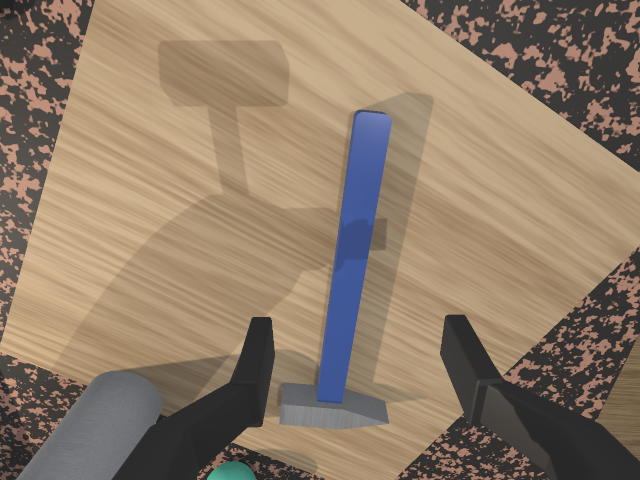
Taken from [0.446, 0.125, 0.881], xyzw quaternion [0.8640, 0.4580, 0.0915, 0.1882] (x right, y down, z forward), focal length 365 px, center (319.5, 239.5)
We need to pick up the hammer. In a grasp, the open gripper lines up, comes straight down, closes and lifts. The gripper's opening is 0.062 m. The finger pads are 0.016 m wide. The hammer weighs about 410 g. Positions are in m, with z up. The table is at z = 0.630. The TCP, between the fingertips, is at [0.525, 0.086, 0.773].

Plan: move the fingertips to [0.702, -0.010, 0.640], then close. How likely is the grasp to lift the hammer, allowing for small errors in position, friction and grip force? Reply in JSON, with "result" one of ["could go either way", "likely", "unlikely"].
{"result": "unlikely"}
